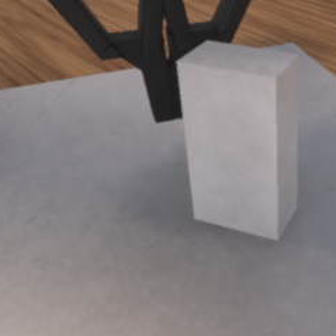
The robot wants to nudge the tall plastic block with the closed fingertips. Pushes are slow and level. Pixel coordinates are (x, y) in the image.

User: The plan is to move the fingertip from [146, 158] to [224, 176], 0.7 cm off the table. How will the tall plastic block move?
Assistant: It slides, and turns clockwise by about 30° (seen from above).
